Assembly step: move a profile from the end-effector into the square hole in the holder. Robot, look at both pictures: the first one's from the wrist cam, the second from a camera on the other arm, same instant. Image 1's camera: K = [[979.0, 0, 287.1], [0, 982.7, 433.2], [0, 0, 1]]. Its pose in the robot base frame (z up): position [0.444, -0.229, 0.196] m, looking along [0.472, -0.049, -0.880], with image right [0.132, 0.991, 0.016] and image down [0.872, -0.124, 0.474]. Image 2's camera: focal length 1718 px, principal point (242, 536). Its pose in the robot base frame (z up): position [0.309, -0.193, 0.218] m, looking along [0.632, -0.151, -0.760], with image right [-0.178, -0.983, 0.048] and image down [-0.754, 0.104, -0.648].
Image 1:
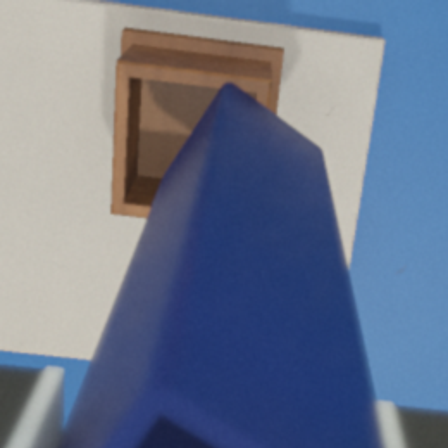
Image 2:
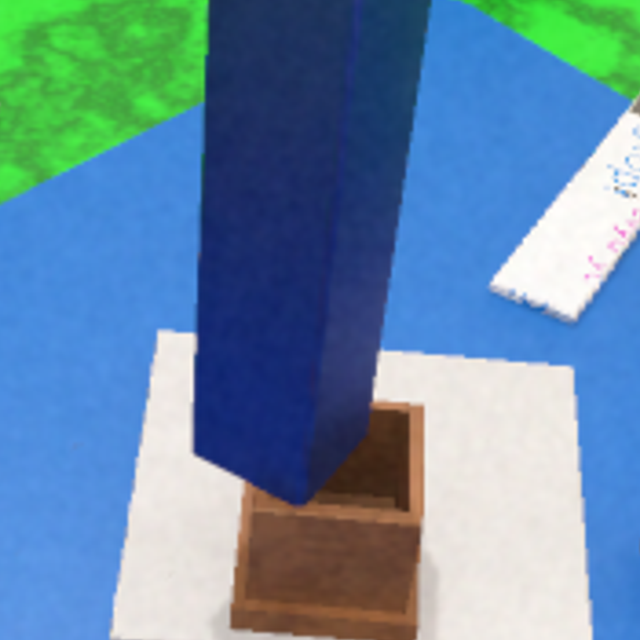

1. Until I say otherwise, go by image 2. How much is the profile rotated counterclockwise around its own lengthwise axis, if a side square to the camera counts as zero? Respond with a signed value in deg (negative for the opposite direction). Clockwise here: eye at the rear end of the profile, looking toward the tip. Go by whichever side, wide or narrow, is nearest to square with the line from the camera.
-28.3
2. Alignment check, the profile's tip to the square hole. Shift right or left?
Right
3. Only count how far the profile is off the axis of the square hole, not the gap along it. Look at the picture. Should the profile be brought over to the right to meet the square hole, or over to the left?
right
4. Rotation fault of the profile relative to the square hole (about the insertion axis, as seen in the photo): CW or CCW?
CW
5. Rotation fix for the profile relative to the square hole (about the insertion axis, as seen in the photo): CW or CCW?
CCW
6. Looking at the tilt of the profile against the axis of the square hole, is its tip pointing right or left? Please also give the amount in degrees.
0.0°
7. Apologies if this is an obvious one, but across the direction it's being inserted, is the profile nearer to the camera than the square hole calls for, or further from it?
further
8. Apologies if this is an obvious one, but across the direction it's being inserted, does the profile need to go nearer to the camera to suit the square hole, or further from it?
nearer
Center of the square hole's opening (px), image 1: (188, 149)
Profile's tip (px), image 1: (243, 166)
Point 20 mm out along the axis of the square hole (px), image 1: (178, 179)
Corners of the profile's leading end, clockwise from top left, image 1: (226, 77), (327, 152), (258, 248), (159, 180)
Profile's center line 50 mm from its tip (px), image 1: (233, 263)
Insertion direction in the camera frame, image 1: [-0.02, -0.47, 0.88]
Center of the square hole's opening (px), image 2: (340, 454)
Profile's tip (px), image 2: (280, 440)
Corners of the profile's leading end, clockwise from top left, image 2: (259, 374), (371, 429), (301, 510), (187, 451)
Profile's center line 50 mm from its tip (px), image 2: (305, 169)
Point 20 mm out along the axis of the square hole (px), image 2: (354, 356)
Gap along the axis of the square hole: 0.1 mm
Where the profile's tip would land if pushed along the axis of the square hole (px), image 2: (280, 441)
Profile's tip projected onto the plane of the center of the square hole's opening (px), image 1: (243, 166)
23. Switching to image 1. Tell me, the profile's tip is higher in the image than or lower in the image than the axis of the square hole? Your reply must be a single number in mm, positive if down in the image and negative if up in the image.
2.7
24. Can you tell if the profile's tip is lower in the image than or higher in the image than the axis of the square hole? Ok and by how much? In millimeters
Lower, 2.7 mm
